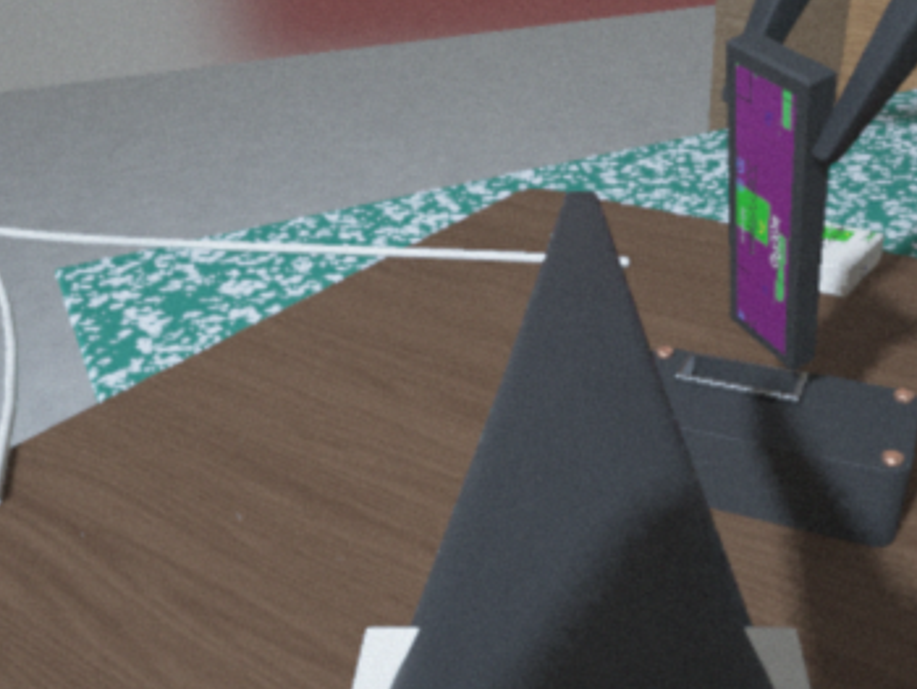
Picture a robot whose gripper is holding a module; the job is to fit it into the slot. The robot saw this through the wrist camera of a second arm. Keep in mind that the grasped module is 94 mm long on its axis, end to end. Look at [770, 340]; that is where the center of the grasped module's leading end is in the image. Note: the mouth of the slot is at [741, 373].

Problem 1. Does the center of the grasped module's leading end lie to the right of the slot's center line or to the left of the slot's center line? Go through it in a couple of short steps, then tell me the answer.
Bottom at [770, 340], slot at [741, 373]
Gap along the axis ≈ 11.4 mm
Pushed straight in, it lands at [767, 371]
Its miss has a component of 25.5 px to the right
Scale that way ≈ 3.18 px/mm
Offset = 25.5 / 3.18 = 8.0 mm
Answer: Right
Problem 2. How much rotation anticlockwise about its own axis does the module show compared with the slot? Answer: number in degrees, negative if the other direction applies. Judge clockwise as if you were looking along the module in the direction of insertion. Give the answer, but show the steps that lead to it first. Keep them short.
Across its bottom, its midline runs from [762, 344] to [779, 335]
Matched to the slot, that would run from [768, 347] to [773, 333]
So it's rolled about 38° clockwise
Answer: -38
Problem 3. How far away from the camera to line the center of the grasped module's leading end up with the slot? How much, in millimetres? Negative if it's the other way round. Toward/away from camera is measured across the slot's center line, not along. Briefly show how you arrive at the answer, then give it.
Bottom at [770, 340], slot at [741, 373]
Gap along the axis ≈ 11.4 mm
Pushed straight in, it lands at [767, 371]
Its miss has a component of 4.5 px further from the camera
Scale that way ≈ 1.57 px/mm
Offset = 4.5 / 1.57 = 2.9 mm
Answer: -2.9
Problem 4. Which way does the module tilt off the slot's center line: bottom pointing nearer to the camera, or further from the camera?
Further
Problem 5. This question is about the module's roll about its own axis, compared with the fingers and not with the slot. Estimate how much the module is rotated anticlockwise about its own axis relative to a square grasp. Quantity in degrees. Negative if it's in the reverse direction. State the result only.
0
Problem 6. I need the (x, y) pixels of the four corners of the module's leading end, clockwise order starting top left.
[734, 320], [750, 312], [809, 361], [792, 370]
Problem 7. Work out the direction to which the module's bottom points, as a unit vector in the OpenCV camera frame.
[0.14, 0.68, 0.72]
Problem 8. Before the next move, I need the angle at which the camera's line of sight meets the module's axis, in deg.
46 degrees
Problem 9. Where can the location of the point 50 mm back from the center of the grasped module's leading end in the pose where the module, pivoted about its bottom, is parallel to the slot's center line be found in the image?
[788, 185]
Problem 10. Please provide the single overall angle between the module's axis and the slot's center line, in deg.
17 degrees
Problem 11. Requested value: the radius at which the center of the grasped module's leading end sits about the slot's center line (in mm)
8.5 mm
